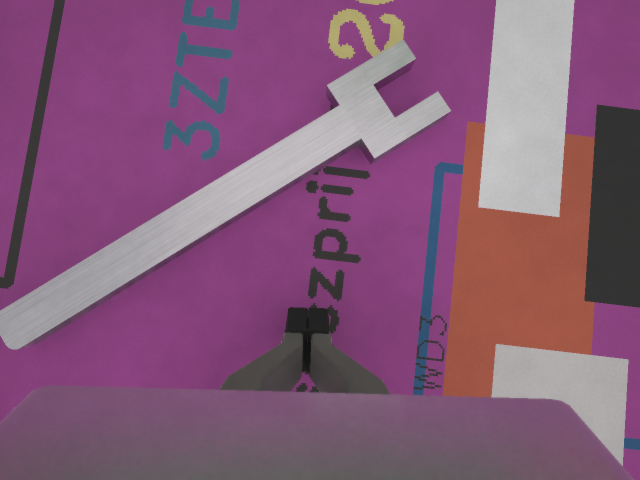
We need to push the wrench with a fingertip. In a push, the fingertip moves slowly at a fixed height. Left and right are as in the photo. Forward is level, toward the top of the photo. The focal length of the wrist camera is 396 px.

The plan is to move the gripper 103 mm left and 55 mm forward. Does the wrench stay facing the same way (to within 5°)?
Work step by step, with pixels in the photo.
The push goes from (307, 328) to (14, 169).
In the photo, it goes mostly left.
The center of mass is at (243, 190).
The push's line passes below the center of mass.
Pushing left, below the center of mass, turns it clockwise.
Answer: No

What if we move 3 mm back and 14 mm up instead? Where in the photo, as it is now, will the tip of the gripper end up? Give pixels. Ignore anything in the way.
(307, 344)

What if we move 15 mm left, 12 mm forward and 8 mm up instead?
(260, 293)

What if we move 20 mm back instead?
(307, 388)

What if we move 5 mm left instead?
(294, 328)
